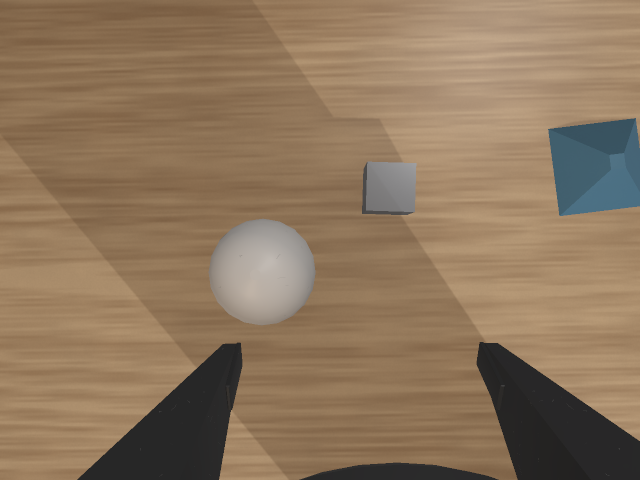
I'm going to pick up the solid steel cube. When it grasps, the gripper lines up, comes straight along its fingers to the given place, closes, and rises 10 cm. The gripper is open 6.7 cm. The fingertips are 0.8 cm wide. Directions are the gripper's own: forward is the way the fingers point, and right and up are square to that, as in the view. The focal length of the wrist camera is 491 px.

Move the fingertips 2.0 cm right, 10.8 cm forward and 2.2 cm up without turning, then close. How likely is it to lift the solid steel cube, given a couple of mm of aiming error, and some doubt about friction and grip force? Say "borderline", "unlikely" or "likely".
borderline

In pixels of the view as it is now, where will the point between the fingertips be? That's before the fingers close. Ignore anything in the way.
(388, 171)

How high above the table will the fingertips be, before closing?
2.5 cm

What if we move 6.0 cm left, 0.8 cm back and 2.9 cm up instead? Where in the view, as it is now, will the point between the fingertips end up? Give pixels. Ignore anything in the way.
(123, 279)

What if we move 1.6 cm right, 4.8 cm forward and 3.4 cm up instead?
(398, 187)

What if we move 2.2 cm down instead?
(357, 412)

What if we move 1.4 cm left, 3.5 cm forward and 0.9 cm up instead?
(313, 268)

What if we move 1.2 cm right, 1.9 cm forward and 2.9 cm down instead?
(390, 387)

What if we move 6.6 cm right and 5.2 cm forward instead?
(524, 267)

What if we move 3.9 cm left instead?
(224, 353)
